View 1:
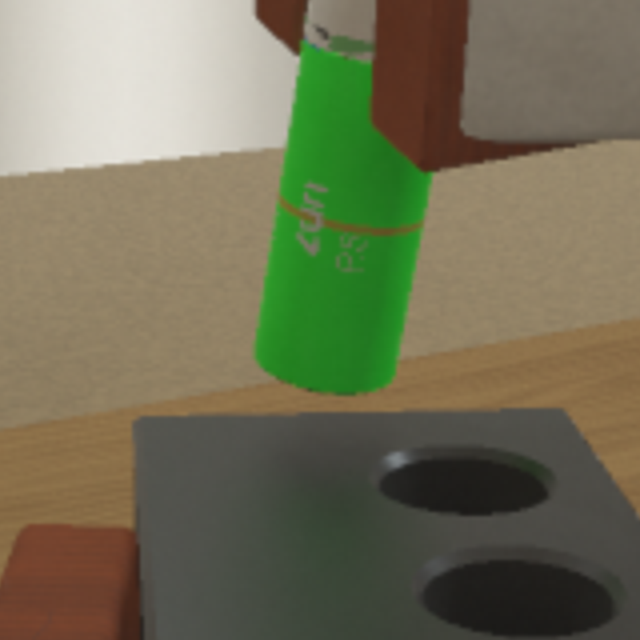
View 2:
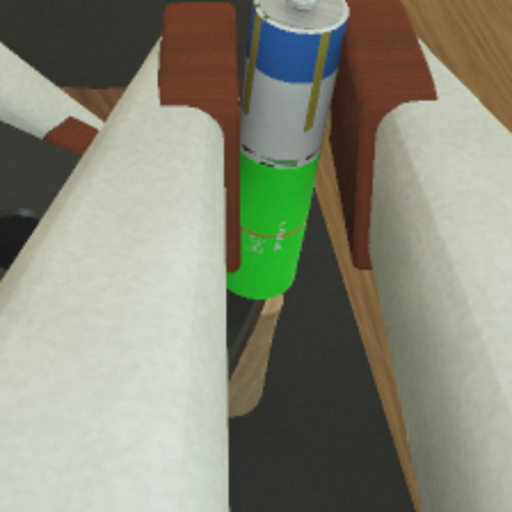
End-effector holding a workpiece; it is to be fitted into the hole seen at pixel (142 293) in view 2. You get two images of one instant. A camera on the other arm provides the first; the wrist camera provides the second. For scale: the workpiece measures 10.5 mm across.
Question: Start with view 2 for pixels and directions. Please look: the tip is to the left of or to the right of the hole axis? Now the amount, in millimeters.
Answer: right, 13.4 mm

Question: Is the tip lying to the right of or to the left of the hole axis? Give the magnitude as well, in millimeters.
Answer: right, 13.4 mm

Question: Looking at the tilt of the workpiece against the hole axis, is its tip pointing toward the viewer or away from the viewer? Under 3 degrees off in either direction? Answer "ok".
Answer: away

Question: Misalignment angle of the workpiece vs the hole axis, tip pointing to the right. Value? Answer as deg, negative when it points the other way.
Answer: 7

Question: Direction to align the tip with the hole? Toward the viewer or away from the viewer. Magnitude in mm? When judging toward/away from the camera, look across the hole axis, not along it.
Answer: toward, 6.4 mm
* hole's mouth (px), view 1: (463, 478)
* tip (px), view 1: (323, 367)
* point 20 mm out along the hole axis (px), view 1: (477, 190)
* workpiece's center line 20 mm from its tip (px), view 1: (369, 105)
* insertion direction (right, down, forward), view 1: [-0.02, 0.95, 0.31]
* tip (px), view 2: (255, 271)
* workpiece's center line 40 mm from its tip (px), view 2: (296, 32)
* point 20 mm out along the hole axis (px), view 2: (172, 180)
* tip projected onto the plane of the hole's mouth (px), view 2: (248, 291)
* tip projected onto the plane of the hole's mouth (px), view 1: (322, 418)

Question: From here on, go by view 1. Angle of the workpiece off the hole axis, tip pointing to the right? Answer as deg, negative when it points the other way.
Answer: -8

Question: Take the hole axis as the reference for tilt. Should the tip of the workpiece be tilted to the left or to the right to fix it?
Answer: The tip should be tilted to the right.
